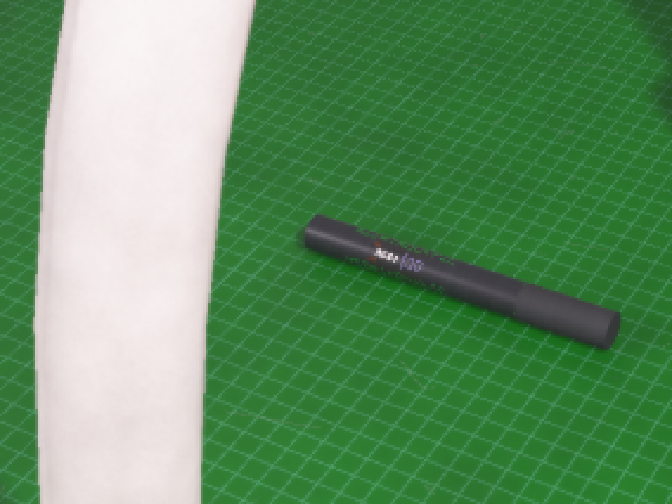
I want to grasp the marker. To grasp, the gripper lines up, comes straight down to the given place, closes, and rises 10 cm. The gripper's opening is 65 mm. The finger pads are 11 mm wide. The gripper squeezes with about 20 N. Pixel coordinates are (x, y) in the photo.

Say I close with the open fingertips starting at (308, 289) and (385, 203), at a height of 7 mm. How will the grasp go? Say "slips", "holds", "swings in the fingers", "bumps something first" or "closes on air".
holds
